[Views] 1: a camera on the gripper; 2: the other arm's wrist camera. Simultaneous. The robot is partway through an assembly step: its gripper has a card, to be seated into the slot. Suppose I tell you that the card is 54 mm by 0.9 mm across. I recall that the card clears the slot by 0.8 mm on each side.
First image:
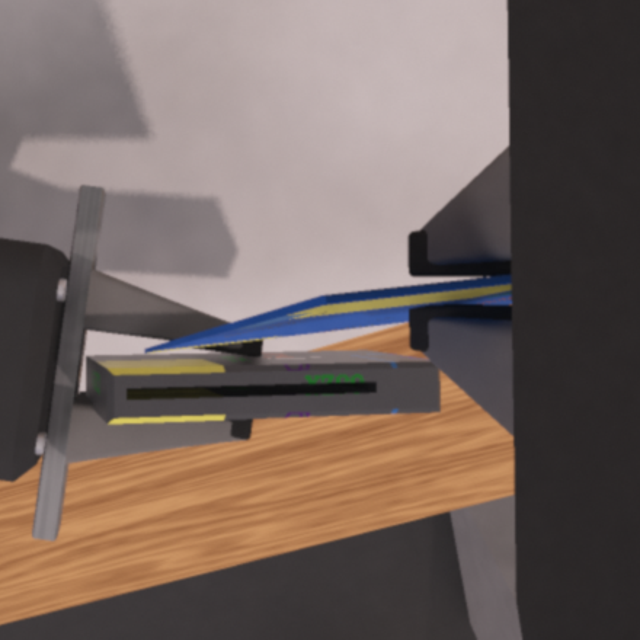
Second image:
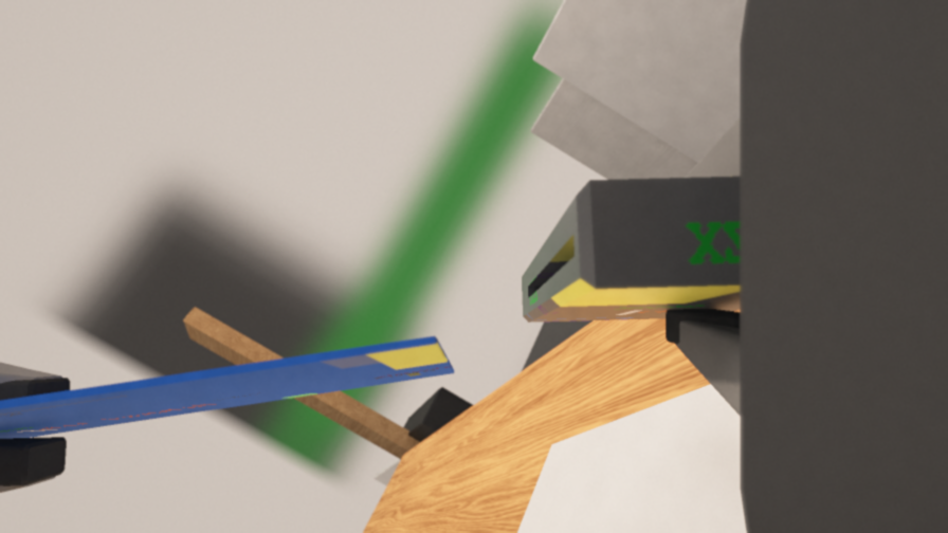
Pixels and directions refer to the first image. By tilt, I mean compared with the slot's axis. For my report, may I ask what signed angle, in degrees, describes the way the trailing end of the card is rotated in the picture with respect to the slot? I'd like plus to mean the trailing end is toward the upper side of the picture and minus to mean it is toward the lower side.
+7°
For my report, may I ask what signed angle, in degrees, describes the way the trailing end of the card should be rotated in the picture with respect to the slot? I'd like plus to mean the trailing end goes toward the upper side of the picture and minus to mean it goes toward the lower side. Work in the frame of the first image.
-7°
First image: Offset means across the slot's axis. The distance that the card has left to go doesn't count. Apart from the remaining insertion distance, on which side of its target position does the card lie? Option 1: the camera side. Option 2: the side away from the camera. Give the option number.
1
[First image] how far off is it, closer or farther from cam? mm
closer, 3 mm
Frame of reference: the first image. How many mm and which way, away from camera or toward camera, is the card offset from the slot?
3 mm toward the camera.
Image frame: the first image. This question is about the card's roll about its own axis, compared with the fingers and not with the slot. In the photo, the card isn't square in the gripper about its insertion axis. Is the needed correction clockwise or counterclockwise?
Clockwise
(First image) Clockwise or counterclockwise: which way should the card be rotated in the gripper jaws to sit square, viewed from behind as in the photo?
Clockwise
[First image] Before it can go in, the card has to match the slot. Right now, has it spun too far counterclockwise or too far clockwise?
counterclockwise
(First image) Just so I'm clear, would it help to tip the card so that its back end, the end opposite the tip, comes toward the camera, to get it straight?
No
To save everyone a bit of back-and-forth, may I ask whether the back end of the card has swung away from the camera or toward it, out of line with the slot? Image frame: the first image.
Toward
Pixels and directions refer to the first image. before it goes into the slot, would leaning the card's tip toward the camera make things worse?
no
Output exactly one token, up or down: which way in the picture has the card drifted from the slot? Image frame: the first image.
up
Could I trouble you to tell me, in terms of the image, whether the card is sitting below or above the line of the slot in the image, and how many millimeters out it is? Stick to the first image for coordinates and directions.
Above, 12 mm
